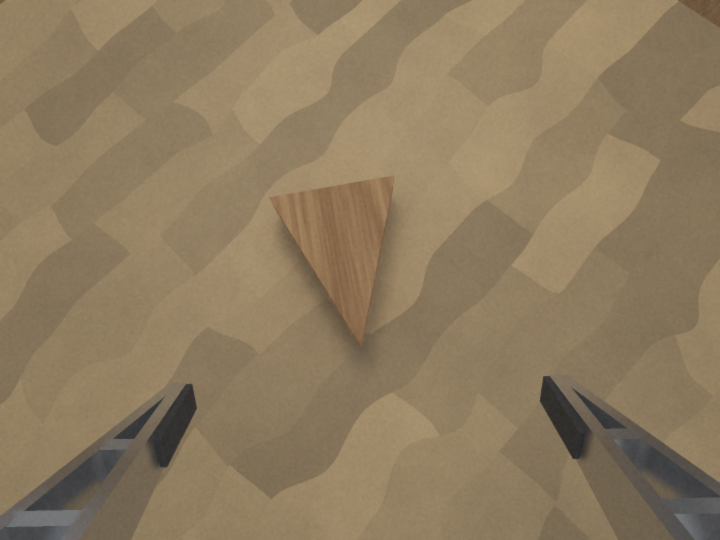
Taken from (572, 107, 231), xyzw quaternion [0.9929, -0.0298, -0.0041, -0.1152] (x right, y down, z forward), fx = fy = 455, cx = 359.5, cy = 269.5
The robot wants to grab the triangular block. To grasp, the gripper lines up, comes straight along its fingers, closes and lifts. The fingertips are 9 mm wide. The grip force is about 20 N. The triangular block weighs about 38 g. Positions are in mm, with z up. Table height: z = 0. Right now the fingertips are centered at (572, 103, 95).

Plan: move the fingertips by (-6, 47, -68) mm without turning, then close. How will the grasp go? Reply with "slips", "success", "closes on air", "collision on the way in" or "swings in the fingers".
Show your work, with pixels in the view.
Open fingertips: (239, 285) and (457, 279)
Their height above the table: 26 mm
Way in: clear.
The fingers overlap it by 3 mm from their tips.
They meet a corner or a slope.
That's too steep for friction to hold.
Answer: slips
